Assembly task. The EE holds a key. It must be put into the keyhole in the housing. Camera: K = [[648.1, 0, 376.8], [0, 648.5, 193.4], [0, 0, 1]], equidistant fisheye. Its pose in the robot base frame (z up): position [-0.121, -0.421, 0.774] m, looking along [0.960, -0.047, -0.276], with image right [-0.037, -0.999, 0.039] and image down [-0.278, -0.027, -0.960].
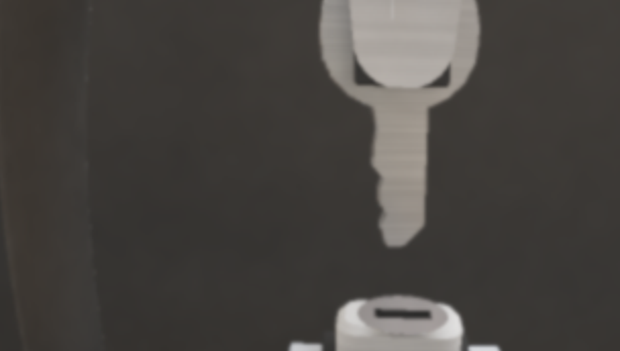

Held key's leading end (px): (394, 243)
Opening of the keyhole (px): (402, 314)
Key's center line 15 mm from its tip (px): (396, 141)
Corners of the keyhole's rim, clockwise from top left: (374, 308), (430, 310), (432, 320), (374, 317)
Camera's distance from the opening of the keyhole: 10.0 cm

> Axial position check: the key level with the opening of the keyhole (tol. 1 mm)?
No
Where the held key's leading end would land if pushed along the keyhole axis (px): (390, 313)

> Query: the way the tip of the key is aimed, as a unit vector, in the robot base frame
[-0.10, -0.01, -1.00]

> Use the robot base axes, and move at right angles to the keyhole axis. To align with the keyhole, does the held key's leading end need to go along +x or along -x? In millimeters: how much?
0 mm

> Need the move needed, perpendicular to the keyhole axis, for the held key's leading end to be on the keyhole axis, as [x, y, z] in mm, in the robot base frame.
[-0.2, -1.9, 0.0]

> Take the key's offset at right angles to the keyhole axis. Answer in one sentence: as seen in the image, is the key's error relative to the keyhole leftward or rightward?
Its error is leftward.

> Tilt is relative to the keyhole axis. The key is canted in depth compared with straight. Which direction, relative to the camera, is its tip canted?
Toward the camera

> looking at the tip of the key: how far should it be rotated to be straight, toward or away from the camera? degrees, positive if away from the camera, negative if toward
+3°

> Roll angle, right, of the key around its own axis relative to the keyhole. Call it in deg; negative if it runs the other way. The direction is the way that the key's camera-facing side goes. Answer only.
+9

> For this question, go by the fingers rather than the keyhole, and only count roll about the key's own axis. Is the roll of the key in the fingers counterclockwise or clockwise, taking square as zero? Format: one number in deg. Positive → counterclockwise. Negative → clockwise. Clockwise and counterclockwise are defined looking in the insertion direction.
+9

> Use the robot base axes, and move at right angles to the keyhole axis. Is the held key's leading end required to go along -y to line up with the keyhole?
Yes

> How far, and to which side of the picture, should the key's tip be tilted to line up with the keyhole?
2° to the left
